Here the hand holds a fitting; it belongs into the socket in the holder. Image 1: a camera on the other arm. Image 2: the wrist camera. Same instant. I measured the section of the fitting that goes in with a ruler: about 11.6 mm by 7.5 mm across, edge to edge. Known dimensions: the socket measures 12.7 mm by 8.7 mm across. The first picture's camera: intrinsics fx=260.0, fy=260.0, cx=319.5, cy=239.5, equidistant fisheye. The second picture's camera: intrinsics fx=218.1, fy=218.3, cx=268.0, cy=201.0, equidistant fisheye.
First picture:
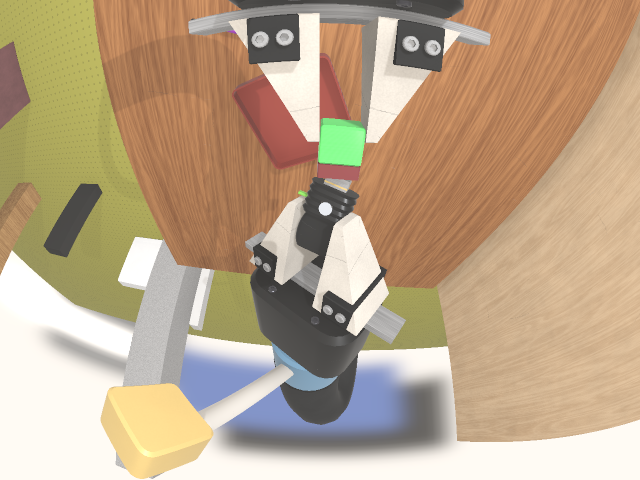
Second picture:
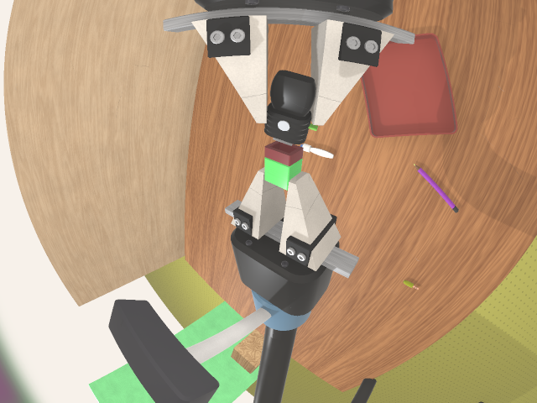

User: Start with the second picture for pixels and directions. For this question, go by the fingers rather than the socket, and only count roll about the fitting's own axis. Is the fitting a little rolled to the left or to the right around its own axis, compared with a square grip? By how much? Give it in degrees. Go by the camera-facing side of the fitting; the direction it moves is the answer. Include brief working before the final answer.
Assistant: Across its tip, its midline runs from (275, 136) to (293, 142)
Square in the fingers, that would run from (275, 138) to (293, 140)
So it's rolled about 21° to the left
Answer: Left, 21°
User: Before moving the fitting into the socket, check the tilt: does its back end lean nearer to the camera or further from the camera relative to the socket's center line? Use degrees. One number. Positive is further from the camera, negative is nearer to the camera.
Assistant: -19
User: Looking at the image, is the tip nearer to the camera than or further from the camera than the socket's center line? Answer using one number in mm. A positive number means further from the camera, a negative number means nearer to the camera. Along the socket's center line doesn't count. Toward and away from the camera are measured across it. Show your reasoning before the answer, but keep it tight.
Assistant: The second picture: tip at (284, 139), socket at (284, 147)
The first picture: tip at (340, 176), socket at (337, 172)
Let g be the gap along the axis, d the offset away from the second picture's camera, and s the offset to the right in the second picture
s ≈ -0.1 mm
In the second picture it looks 4.7 mm out along the axis: 0.91 g + 0.41 d = 4.7
In the first picture it looks 2.0 mm out along the axis: 0.91 g - 0.37 d - 0.2 s = 2.0
Solving: g = 3.6 mm, d = 3.5 mm
Answer: 3.5
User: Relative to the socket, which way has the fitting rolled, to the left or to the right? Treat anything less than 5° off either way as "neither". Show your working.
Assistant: Across its tip, its midline runs from (275, 136) to (293, 142)
Matched to the socket, that would run from (277, 134) to (291, 143)
So it's rolled about 18° to the right
Answer: Right
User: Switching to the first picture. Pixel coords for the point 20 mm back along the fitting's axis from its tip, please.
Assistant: (325, 212)
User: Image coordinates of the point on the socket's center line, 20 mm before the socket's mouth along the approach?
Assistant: (332, 207)
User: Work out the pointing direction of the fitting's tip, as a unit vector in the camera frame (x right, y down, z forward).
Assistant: [0.34, -0.84, -0.42]
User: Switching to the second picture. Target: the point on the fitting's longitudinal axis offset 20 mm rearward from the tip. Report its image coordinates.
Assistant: (289, 111)
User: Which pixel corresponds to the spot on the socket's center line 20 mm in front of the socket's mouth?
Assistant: (285, 114)
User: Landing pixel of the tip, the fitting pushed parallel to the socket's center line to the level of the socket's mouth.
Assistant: (284, 144)
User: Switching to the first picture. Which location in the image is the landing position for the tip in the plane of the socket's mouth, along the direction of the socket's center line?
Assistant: (341, 170)
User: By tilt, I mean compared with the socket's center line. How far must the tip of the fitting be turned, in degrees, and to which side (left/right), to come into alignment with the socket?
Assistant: 14 degrees, left
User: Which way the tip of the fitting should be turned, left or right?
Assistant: It should be turned to the left.
